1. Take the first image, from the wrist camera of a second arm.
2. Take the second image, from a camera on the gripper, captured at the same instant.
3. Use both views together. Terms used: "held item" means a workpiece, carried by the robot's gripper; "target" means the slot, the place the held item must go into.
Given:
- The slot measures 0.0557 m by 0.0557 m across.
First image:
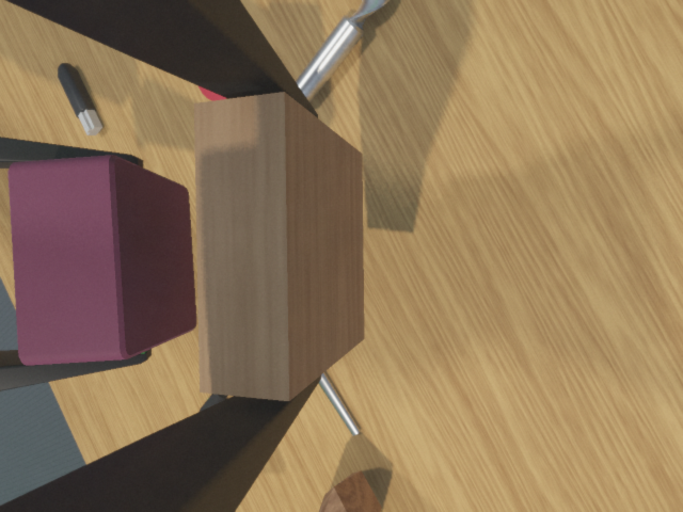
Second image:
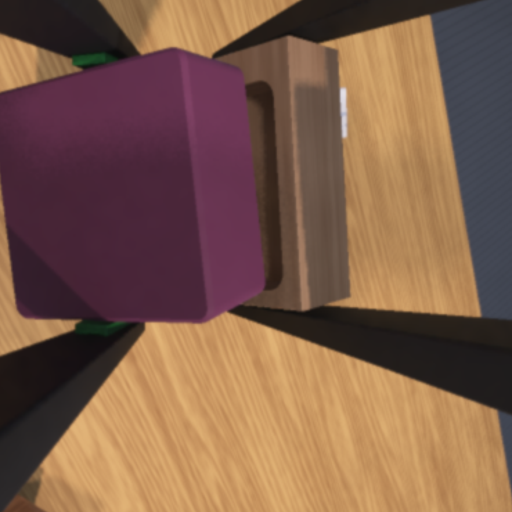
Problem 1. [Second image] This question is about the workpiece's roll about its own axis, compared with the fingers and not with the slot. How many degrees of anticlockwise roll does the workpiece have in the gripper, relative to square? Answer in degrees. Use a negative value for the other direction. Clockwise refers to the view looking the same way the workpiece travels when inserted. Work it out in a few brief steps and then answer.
Across its leading end, its midline runs from (147, 89) to (170, 290)
Square in the fingers, that would run from (154, 87) to (162, 290)
So it's rolled about 5° anticlockwise
So: 5
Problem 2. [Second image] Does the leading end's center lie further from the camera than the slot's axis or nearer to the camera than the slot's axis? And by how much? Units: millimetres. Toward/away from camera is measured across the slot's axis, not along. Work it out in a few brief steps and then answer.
The second image: leading end at (158, 190), slot at (201, 191)
The first image: leading end at (163, 257), slot at (261, 255)
Let g be the gap along the axis, d the offset away from the second image's camera, and s the offset downward in the second image
s ≈ -0.4 mm
In the second image it looks 10.4 mm out along the axis: 0.69 g + 0.72 d = 10.4
In the first image it looks 29.4 mm out along the axis: 0.89 g - 0.46 d - 0.03 s = 29.4
Solving: g = 27.1 mm, d = -11.5 mm
So: nearer, 11.5 mm
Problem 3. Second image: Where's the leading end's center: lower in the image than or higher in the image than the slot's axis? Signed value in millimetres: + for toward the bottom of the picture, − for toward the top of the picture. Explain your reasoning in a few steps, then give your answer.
Leading end at (158, 190), slot at (201, 191)
Gap along the axis ≈ 27.1 mm
Pushed straight in, it lands at (231, 189)
Its miss has a component of 1.4 px toward the top of the picture
Scale that way ≈ 3.49 px/mm
Offset = 1.4 / 3.49 = 0.4 mm
So: -0.4
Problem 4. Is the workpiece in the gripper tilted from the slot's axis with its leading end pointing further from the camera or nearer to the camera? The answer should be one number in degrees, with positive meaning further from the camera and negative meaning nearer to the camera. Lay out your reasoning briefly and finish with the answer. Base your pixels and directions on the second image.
If it were straight, the workpiece would be seen about 48° from end-on
It's seen about 32° from end-on
Its tail end leans 48 - 32 = 16° nearer to the camera, so its leading end points further from the camera
So: 16
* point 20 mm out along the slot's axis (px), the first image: (205, 255)
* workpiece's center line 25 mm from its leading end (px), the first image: (82, 262)
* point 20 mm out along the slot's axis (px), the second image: (149, 192)
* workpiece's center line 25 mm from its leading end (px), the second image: (94, 197)
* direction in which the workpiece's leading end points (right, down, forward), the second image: [0.50, -0.10, 0.86]
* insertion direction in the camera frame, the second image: [0.72, -0.06, 0.69]
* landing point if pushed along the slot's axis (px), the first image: (242, 256)
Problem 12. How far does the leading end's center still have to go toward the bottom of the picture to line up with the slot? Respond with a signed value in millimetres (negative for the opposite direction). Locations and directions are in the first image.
-0.3
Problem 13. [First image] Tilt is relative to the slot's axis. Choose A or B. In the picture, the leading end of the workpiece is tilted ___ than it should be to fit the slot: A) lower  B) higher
B
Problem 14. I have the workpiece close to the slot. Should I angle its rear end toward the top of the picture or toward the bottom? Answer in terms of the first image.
Top
